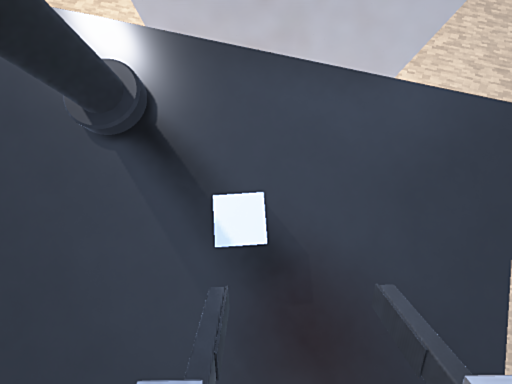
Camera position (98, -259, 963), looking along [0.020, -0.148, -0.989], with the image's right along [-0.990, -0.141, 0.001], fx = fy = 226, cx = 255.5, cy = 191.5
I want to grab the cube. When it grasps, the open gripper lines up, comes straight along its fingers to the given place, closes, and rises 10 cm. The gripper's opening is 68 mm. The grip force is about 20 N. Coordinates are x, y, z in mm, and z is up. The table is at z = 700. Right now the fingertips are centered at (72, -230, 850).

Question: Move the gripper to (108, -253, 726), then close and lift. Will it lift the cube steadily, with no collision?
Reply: Yes

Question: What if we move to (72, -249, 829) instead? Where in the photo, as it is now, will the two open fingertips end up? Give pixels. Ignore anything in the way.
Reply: (238, 249) and (356, 247)

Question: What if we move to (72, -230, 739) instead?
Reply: (242, 260) and (313, 259)

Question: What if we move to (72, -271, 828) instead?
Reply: (244, 213) and (358, 211)

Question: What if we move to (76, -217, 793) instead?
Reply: (229, 289) and (324, 288)
